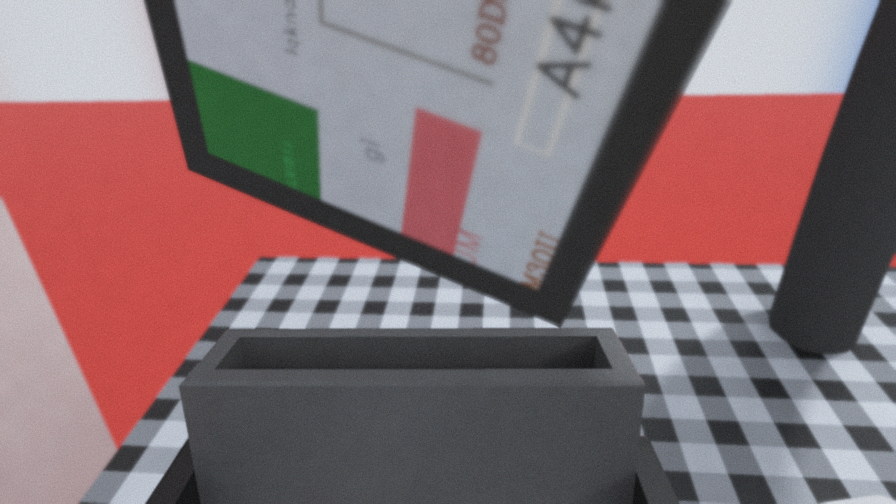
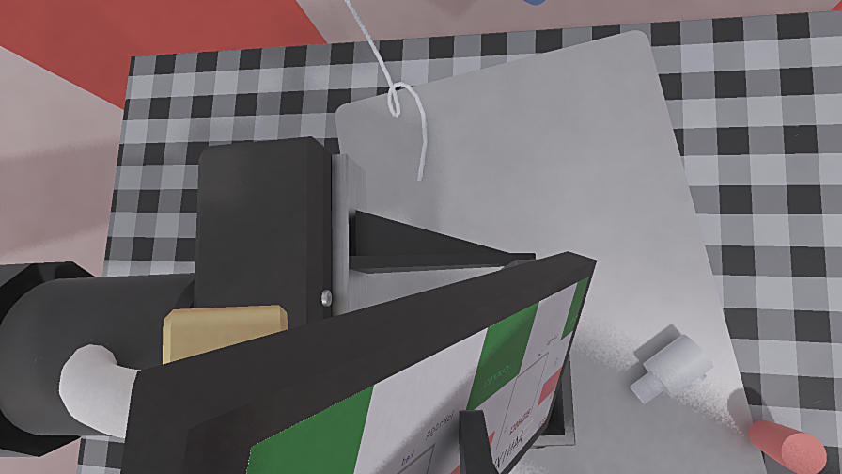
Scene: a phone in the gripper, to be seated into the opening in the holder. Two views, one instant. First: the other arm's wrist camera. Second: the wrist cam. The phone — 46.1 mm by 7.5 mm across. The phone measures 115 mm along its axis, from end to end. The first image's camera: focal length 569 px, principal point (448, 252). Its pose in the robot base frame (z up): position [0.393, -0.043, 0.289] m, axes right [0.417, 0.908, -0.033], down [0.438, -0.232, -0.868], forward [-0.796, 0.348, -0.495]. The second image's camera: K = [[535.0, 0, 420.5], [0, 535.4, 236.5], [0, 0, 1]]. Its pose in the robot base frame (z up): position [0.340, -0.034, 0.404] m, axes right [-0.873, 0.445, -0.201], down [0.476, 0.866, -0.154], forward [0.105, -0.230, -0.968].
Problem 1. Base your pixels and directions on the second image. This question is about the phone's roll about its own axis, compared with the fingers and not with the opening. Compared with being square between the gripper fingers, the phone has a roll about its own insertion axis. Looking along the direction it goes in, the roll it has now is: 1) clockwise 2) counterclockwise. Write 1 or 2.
1
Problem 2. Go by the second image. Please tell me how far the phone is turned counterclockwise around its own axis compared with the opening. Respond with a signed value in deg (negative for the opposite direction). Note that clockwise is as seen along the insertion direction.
-20
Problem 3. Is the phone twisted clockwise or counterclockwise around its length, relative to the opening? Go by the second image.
Clockwise
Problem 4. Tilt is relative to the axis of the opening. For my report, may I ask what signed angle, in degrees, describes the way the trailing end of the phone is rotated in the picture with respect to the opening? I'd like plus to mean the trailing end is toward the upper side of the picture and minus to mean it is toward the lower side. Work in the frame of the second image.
-10°
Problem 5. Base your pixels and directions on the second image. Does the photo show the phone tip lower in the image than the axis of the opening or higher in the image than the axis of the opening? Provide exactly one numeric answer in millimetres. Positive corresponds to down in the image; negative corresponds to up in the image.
-3.6
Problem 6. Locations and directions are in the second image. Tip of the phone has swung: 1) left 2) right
2
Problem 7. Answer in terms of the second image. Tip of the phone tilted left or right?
Right
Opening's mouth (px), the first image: (414, 352)
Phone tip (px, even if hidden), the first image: (378, 227)
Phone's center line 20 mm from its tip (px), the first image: (390, 74)
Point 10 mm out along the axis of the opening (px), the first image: (411, 277)
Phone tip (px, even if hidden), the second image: (558, 340)
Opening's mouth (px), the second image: (545, 350)
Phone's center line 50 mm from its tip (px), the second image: (480, 401)
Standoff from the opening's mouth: 16.1 mm
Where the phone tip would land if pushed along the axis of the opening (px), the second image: (544, 337)
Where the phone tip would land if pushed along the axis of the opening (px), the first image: (385, 351)
